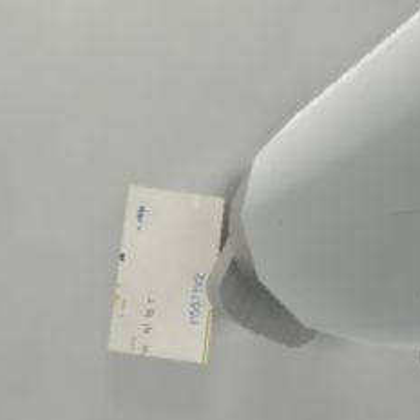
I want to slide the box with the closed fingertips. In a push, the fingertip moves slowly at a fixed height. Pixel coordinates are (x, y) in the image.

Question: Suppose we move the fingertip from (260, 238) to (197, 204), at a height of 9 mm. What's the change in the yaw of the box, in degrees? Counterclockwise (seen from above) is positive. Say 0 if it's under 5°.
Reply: 20
